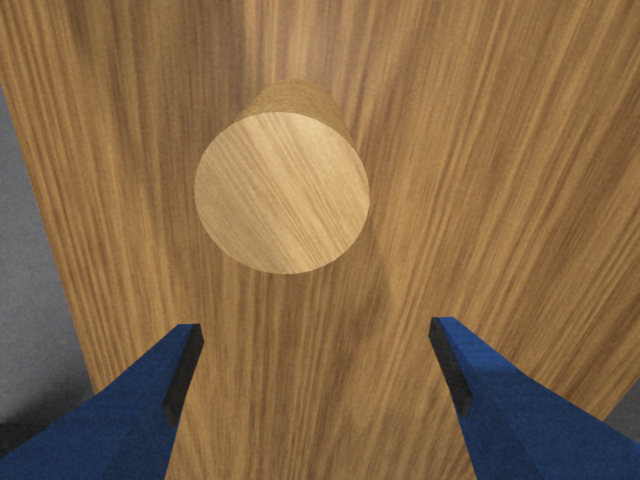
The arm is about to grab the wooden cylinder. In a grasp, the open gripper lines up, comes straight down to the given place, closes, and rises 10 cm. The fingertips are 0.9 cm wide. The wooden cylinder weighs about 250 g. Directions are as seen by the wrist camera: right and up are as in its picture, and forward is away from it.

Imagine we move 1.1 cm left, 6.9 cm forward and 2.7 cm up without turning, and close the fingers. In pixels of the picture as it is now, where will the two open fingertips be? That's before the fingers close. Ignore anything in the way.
(225, 245) and (367, 241)

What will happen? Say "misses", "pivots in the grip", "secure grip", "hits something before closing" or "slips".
slips
